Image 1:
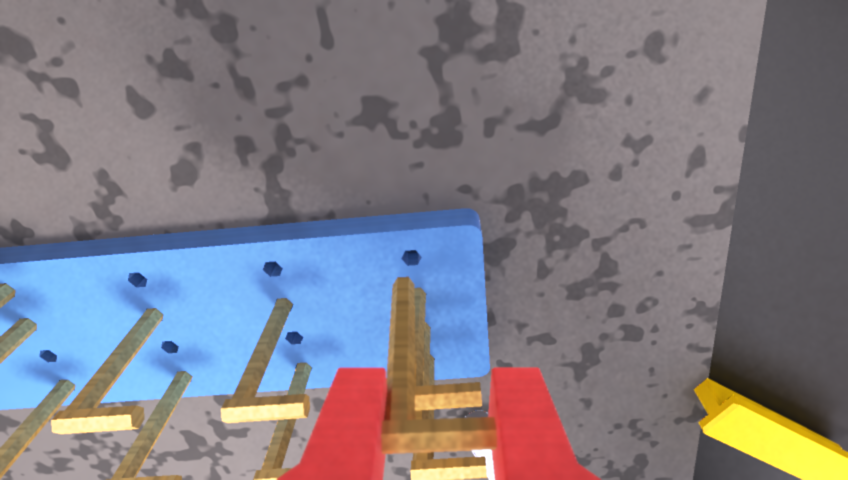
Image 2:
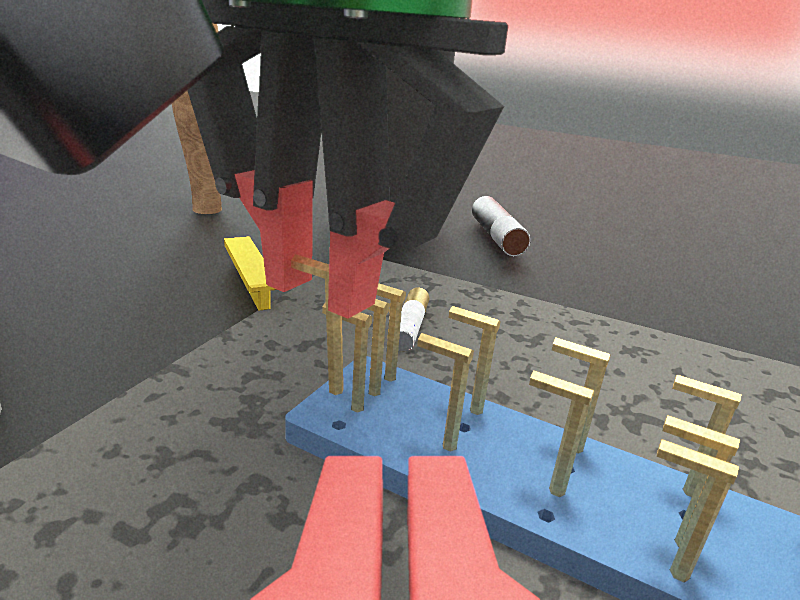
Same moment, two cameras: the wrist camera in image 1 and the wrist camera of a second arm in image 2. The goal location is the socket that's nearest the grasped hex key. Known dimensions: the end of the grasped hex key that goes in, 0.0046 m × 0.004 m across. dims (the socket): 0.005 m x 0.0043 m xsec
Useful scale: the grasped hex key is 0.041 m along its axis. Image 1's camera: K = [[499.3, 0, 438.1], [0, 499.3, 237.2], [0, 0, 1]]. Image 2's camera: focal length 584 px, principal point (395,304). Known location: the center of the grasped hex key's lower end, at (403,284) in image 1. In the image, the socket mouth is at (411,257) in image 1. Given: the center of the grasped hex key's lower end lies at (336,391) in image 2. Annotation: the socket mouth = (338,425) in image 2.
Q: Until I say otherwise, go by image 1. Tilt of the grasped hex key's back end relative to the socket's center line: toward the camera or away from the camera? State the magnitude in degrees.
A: toward, 2°
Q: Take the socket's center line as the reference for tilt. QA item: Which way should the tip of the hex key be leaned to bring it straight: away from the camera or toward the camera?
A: The tip should be leaned 2° toward the camera.
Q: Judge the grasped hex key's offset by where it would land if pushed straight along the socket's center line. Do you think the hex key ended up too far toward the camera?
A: Yes
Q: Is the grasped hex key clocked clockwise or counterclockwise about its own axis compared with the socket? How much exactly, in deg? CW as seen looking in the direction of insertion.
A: clockwise, 5°
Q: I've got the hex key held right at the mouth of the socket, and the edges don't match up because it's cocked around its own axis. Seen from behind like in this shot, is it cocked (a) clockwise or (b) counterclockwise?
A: a
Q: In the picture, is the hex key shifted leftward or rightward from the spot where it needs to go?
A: It's shifted leftward.
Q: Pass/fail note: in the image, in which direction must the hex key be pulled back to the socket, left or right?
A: Right
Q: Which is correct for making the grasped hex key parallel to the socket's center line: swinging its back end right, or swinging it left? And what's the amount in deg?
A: left, 2°
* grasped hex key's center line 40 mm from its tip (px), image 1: (398,443)
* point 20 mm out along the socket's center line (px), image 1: (406,310)
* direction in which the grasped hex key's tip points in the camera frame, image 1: [-0.04, -0.47, 0.88]
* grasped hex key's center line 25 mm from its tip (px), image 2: (334,318)
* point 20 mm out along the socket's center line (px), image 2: (340,372)
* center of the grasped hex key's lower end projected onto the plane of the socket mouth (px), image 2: (335,430)
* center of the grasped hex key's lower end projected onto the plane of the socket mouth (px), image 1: (407,247)
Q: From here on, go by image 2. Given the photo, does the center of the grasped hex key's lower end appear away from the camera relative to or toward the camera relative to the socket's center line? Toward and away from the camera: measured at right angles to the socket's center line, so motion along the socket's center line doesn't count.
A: toward
